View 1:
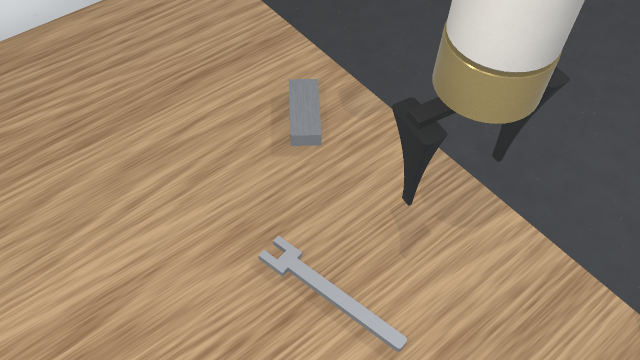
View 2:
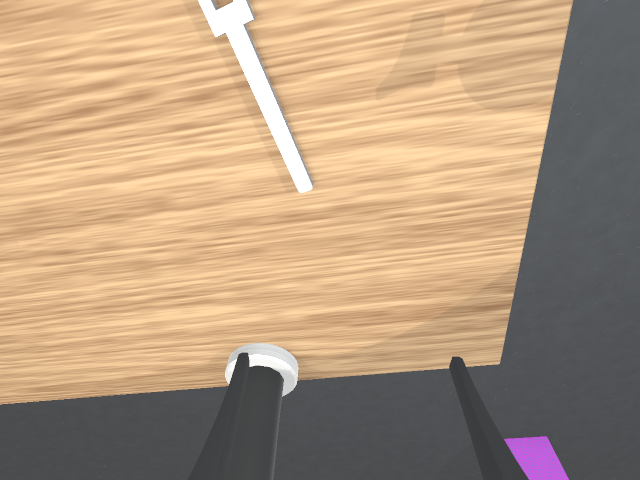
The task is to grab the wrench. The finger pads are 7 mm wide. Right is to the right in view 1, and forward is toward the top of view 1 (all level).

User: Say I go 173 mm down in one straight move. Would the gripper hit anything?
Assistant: No.
